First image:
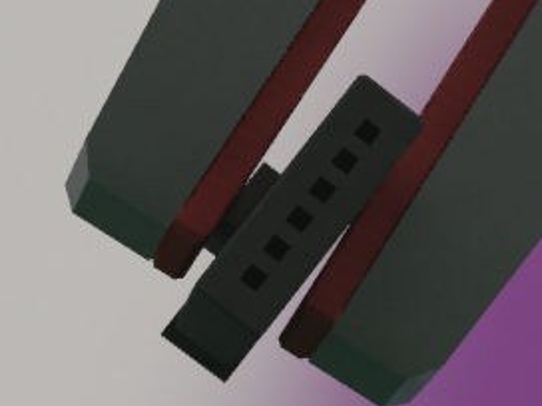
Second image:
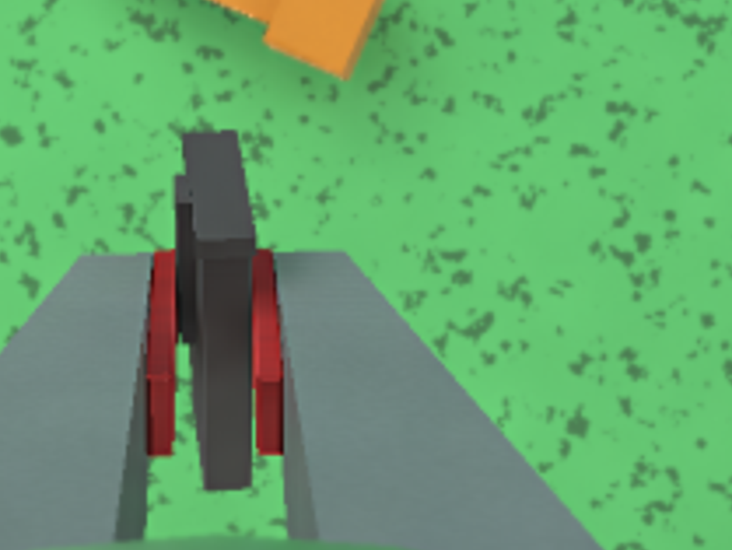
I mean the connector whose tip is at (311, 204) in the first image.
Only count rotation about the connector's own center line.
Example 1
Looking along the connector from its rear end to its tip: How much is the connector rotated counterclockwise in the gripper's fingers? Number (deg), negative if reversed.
+5
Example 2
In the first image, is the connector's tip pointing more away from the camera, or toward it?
toward
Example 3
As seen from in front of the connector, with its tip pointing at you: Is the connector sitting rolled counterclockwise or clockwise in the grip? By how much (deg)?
clockwise, 5°
